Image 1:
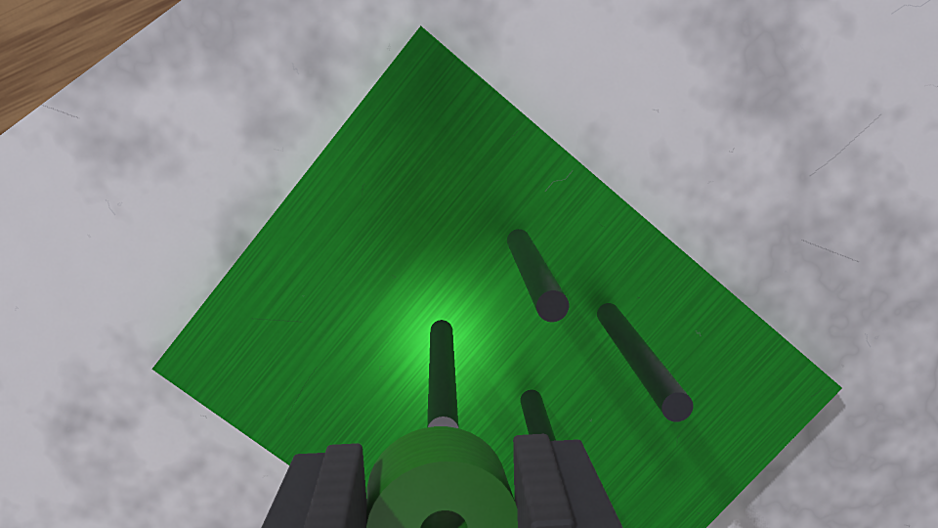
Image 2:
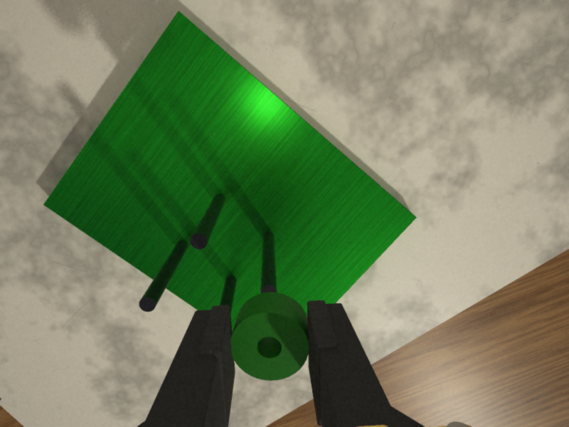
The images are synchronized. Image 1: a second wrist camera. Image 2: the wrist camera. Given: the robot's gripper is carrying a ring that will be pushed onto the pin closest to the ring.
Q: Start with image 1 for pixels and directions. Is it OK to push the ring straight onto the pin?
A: Not yet. Tilt the ring's tail end 5° to the left, pivoting on its leading end. Move the ring 1.1 mm to the right. Then push it straight on.
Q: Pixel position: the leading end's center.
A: (437, 490)
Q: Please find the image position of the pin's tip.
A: (442, 431)
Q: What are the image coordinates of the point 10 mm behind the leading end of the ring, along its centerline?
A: (442, 523)
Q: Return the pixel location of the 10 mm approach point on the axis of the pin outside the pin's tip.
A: (443, 455)
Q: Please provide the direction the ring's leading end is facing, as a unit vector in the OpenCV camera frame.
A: [-0.12, -0.22, 0.97]
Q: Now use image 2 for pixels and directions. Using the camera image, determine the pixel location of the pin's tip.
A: (268, 292)
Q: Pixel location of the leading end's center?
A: (272, 324)
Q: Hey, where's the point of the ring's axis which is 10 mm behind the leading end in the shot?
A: (269, 342)
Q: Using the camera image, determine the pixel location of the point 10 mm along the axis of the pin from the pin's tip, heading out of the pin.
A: (268, 305)
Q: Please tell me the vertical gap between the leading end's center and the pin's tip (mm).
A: 21.9 mm
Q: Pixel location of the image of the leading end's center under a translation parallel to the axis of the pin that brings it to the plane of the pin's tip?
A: (271, 292)
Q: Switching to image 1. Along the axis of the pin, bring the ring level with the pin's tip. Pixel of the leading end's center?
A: (437, 431)
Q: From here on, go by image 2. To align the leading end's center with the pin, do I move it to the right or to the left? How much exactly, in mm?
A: left, 1.1 mm
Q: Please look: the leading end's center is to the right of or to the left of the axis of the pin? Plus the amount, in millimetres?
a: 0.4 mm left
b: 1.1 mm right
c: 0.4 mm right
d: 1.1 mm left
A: b
